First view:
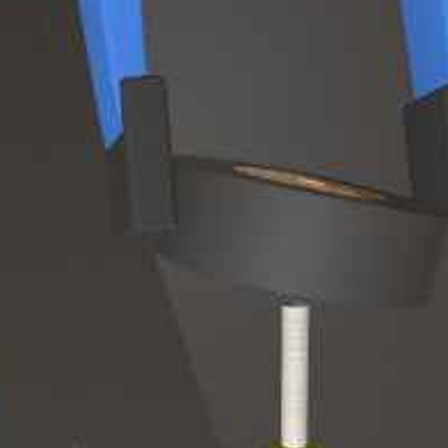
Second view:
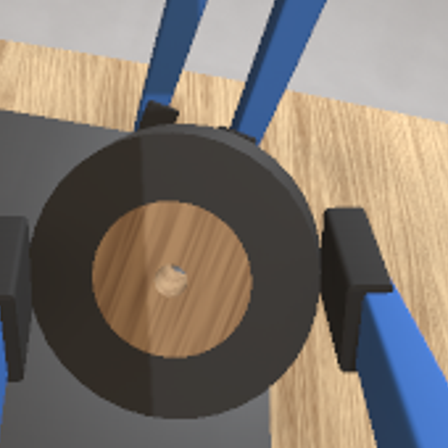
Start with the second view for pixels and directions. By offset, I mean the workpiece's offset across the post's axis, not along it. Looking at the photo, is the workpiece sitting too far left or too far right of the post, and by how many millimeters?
Too far right, 1.2 mm
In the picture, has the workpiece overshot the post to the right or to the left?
It has overshot to the right.
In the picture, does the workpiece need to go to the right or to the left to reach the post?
It needs to go to the left.
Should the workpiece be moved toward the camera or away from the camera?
away from the camera
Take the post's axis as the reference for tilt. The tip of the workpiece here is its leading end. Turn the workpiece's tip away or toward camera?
toward
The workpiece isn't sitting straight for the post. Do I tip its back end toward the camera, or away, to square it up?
Away
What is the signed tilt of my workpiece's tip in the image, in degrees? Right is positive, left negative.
9°
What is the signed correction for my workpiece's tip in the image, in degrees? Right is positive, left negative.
-9°
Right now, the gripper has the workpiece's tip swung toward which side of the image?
Right
